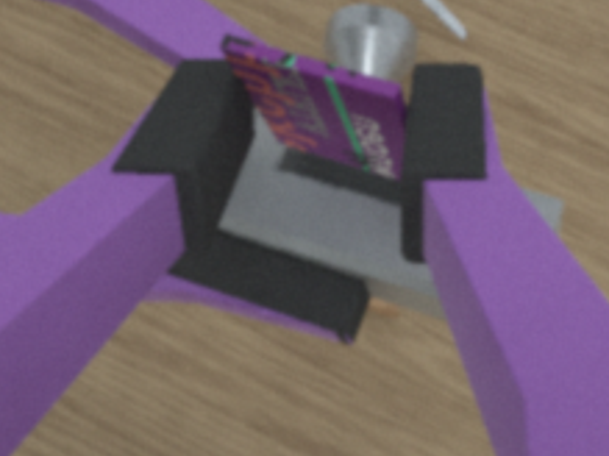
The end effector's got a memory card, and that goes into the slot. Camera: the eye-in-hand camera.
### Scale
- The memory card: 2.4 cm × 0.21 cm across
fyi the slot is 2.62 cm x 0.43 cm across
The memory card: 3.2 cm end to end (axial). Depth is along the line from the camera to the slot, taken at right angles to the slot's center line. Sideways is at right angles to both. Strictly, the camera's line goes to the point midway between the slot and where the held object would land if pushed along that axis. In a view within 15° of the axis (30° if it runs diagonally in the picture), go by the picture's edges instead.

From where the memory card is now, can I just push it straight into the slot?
Yes. It's lined up and straight, so slide it straight in.
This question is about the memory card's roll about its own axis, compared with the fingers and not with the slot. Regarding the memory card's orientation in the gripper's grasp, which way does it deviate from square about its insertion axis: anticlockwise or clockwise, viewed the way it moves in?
Clockwise
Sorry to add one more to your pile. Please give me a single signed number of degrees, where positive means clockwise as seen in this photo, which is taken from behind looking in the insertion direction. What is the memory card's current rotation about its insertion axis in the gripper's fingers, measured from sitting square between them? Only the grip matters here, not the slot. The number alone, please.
18
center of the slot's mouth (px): (355, 178)
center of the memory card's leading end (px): (351, 158)
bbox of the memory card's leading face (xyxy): [278, 131, 425, 187]
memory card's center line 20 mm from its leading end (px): (326, 105)
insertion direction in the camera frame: [0.08, 0.25, 0.97]
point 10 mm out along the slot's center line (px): (344, 155)
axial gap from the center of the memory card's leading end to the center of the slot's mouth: 6 mm
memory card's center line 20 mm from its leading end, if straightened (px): (326, 104)
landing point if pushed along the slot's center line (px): (357, 173)
